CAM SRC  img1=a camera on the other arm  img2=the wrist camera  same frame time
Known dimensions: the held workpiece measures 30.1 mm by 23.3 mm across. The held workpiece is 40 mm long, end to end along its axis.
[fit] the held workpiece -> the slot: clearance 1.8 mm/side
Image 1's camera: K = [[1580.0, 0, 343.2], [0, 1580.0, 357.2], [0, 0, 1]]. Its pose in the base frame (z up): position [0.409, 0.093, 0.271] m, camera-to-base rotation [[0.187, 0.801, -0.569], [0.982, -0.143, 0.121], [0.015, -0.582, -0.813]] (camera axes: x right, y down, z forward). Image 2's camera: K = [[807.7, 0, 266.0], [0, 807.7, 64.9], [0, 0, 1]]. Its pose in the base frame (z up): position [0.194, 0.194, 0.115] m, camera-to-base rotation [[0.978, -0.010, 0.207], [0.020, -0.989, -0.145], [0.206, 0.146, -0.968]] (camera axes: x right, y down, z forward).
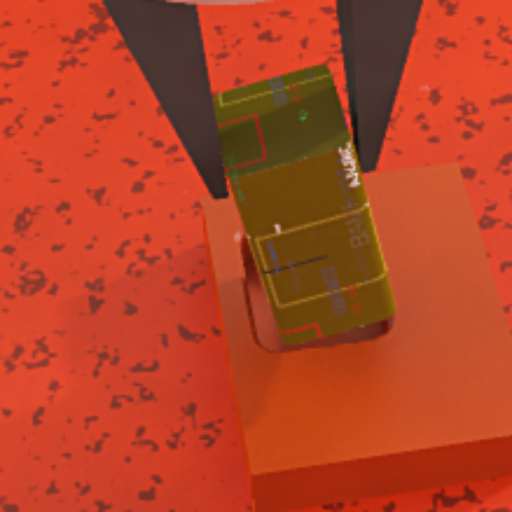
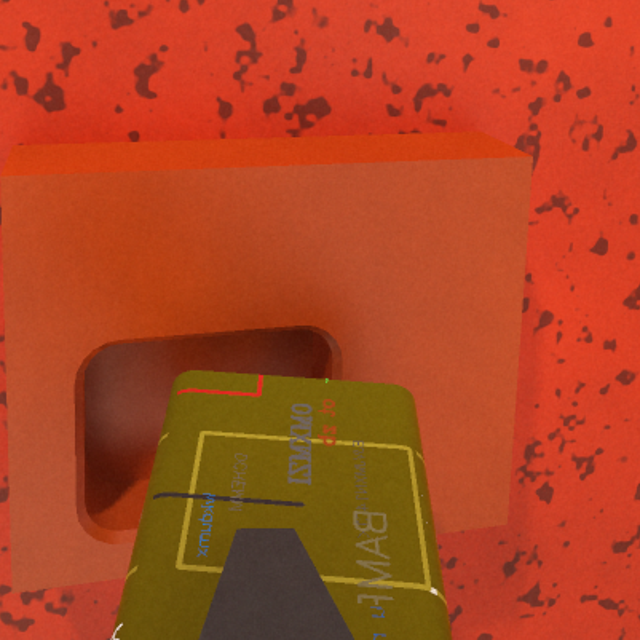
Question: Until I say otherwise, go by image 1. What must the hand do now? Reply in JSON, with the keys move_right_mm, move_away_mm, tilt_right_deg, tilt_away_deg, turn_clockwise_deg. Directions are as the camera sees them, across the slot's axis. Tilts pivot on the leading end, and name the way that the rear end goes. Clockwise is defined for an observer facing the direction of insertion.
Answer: {"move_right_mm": -3.3, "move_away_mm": 8.3, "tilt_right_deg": 14, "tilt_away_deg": -13, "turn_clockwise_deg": 0}
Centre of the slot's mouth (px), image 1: (312, 278)
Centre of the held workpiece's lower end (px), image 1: (329, 285)
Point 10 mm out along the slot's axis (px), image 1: (312, 247)
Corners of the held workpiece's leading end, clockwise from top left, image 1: (263, 258), (372, 227), (399, 315), (282, 348)
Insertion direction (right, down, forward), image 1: [-0.02, 0.58, 0.81]
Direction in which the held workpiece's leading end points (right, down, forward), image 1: [0.22, 0.73, 0.65]
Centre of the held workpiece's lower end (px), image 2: (289, 451)
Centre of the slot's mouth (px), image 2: (212, 434)
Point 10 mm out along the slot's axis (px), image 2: (223, 482)
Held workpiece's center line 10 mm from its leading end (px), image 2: (286, 518)
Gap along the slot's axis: 8 mm
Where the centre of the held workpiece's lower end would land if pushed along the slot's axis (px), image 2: (276, 415)
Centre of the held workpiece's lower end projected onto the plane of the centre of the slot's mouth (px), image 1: (328, 310)
